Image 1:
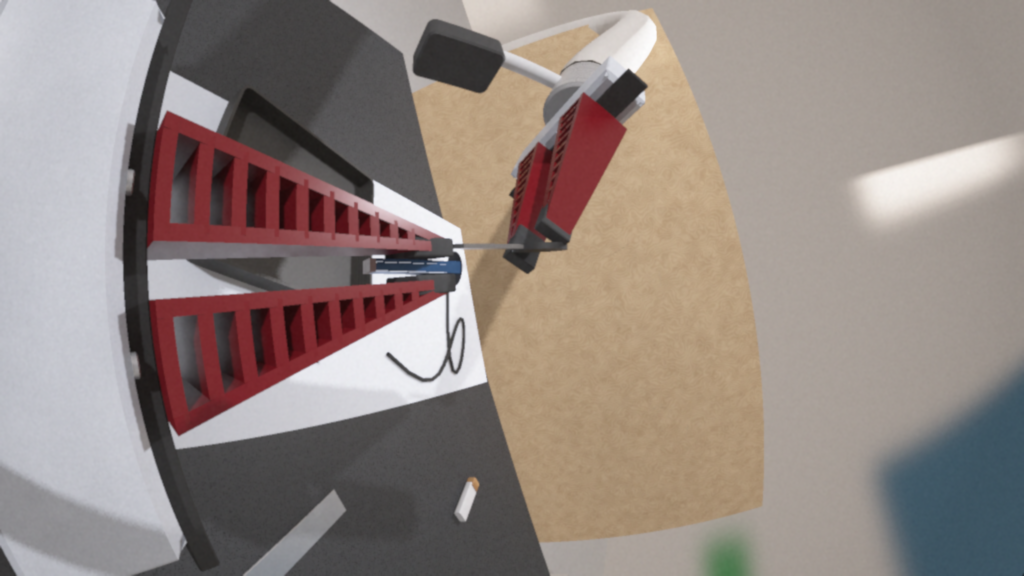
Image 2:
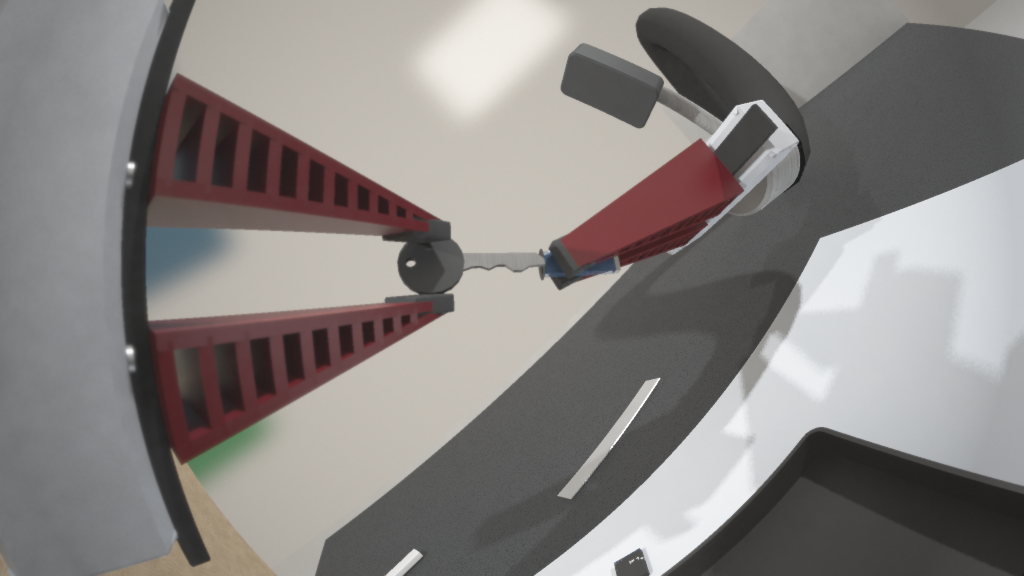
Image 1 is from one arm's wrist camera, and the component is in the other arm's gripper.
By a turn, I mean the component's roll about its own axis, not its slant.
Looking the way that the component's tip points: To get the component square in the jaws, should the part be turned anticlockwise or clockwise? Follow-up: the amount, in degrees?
Clockwise, 24°
